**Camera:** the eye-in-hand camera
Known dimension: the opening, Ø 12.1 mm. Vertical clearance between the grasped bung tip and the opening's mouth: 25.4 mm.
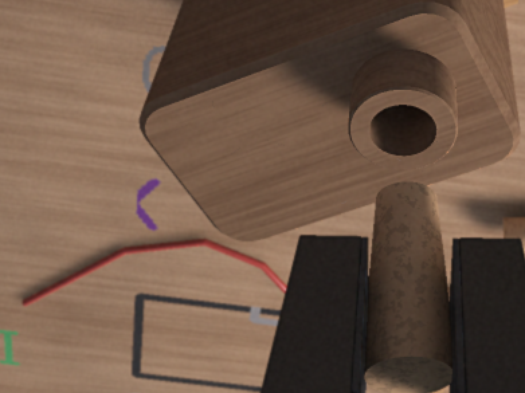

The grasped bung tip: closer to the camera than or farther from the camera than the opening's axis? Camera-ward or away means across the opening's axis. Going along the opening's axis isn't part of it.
closer
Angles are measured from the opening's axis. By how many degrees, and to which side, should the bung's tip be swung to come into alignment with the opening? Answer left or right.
2 degrees, right
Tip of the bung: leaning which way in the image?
Left
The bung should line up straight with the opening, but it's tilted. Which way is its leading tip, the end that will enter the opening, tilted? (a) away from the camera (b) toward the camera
b
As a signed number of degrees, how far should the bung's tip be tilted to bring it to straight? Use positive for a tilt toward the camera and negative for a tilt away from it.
-11°
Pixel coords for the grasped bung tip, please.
[406, 199]
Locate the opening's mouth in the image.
[403, 130]
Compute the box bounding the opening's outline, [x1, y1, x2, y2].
[369, 104, 436, 155]
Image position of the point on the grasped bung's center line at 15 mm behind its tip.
[408, 291]
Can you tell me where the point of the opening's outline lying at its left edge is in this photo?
[369, 130]
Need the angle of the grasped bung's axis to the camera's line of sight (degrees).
57
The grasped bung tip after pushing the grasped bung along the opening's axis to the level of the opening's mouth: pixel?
[408, 92]
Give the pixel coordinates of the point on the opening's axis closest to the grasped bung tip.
[400, 239]
